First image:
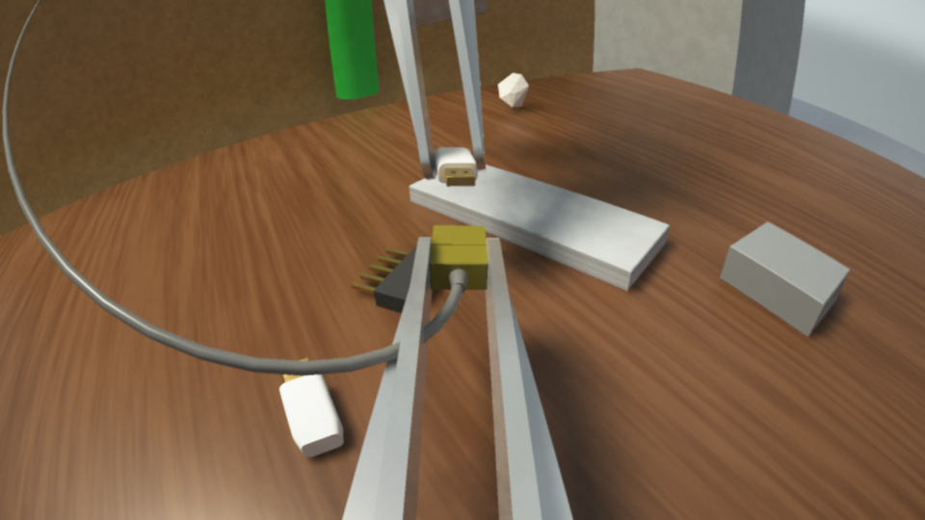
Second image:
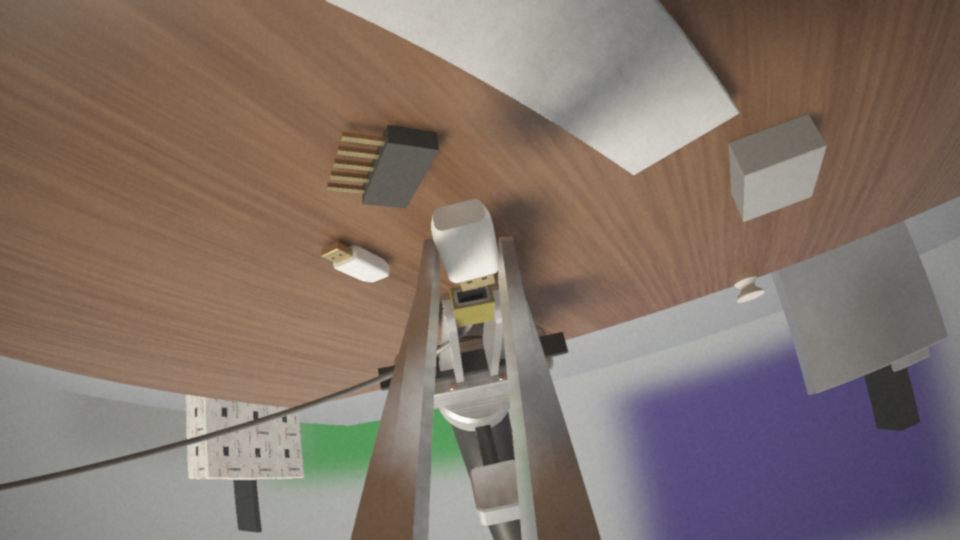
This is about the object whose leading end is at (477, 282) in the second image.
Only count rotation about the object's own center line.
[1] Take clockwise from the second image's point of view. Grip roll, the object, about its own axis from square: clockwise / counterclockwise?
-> Counterclockwise
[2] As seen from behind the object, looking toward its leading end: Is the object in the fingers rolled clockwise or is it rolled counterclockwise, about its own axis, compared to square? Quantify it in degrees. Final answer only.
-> Counterclockwise, 11°
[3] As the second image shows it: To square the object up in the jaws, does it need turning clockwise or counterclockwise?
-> Clockwise
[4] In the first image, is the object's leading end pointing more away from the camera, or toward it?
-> Toward
